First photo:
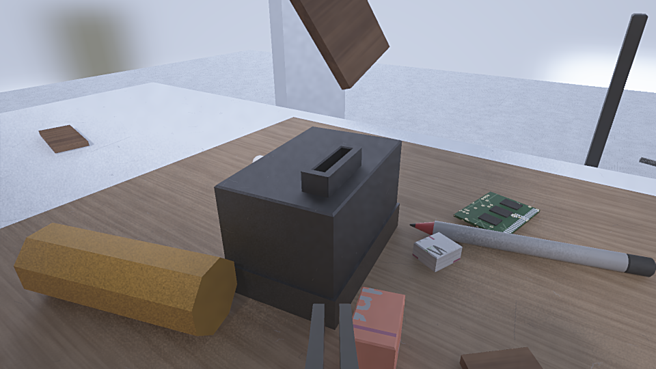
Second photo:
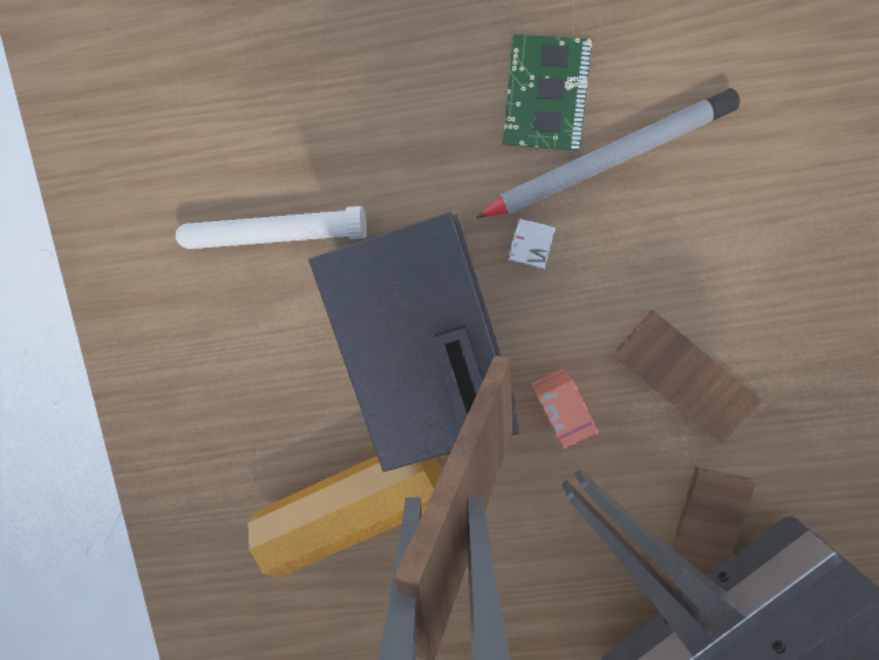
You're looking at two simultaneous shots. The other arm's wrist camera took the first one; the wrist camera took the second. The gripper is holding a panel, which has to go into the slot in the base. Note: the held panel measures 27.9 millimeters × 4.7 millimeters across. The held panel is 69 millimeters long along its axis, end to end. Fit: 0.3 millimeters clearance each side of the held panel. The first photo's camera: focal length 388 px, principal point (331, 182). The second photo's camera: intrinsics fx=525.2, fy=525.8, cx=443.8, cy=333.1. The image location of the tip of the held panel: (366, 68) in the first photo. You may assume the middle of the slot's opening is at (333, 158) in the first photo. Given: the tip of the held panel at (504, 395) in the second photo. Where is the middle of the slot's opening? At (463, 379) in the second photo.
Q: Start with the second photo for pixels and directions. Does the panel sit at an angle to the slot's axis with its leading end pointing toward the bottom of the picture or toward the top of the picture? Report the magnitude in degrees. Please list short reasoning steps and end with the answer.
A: Leading end at (504, 395)
50 mm back along its center line: (447, 540)
If it were straight, that would be at (519, 462)
The difference has a component of 95.5 px toward the bottom of the picture
At about 4.53 px/mm, that's 95.5 / 4.53 = 21.1 mm
Its back end leans asin(21.1 / 50) = 25° that way, so its leading end points toward the top of the picture
Answer: up, 25°
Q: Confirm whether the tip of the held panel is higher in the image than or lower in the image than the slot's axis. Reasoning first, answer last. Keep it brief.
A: Leading end at (504, 395), slot at (463, 379)
Gap along the axis ≈ 39.2 mm
Pushed straight in, it lands at (497, 366)
Its miss has a component of 13.7 px toward the top of the picture
Scale that way ≈ 2.67 px/mm
Offset = 13.7 / 2.67 = 5.1 mm
Answer: higher
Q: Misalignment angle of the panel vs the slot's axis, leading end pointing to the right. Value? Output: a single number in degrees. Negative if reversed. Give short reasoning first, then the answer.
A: Leading end at (504, 395)
50 mm back along its center line: (447, 540)
If it were straight, that would be at (519, 462)
The difference has a component of 70.0 px to the left
At about 4.83 px/mm, that's 70.0 / 4.83 = 14.5 mm
Its back end leans asin(14.5 / 50) = 17° that way, so its leading end points to the right
Answer: 17
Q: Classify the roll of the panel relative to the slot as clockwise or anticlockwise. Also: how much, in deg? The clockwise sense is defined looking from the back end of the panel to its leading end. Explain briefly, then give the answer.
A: Across its leading end, its midline runs from (496, 393) to (511, 396)
Matched to the slot, that would run from (496, 395) to (511, 394)
So it's rolled about 18° clockwise
Answer: clockwise, 18°
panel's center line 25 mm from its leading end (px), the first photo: (334, 6)
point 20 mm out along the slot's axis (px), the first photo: (333, 113)
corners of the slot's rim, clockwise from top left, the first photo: (312, 169), (341, 146), (351, 148), (324, 171)
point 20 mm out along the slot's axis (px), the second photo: (462, 394)
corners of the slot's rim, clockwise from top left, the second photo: (444, 345), (458, 340), (481, 413), (467, 417)
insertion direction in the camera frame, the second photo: [0.05, -0.15, 0.99]
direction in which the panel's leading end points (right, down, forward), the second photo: [0.34, -0.54, 0.77]
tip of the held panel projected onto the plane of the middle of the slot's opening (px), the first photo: (363, 162)
